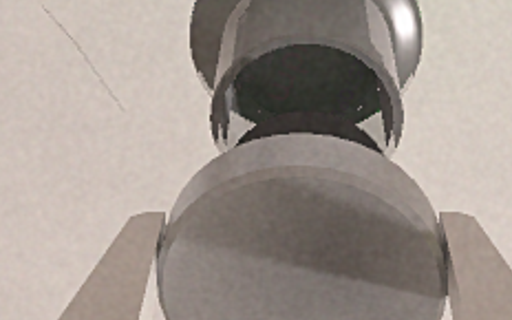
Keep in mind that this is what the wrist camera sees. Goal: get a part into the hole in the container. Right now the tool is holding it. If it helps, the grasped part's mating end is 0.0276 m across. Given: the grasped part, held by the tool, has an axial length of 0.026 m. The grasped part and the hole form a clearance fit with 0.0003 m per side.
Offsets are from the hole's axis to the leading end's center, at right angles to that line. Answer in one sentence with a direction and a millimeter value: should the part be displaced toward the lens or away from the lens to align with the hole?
It should be displaced 4.6 mm toward the lens.
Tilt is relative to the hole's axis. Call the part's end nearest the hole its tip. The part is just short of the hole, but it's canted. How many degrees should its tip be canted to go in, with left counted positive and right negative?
+2.1°
